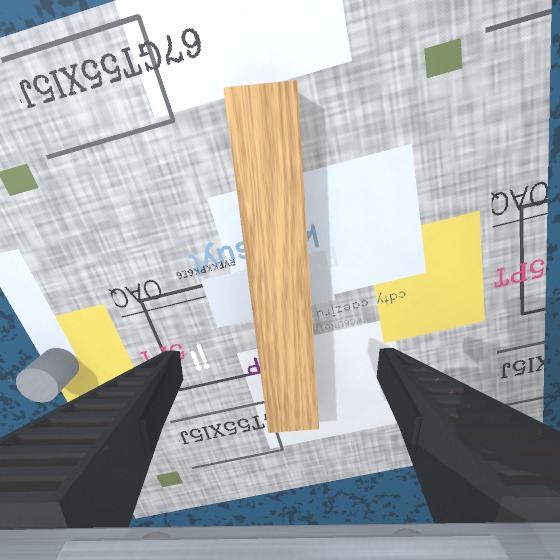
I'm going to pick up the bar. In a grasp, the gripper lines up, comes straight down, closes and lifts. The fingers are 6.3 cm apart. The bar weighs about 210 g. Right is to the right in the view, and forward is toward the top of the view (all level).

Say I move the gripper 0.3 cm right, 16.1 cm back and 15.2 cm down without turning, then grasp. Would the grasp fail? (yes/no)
yes

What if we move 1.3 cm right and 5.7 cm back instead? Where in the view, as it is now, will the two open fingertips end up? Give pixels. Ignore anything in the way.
(229, 492) and (395, 490)

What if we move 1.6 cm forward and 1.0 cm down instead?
(185, 304) and (373, 302)

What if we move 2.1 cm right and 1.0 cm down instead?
(249, 348) and (429, 346)

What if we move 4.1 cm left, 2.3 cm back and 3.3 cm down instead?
(113, 366) and (257, 364)
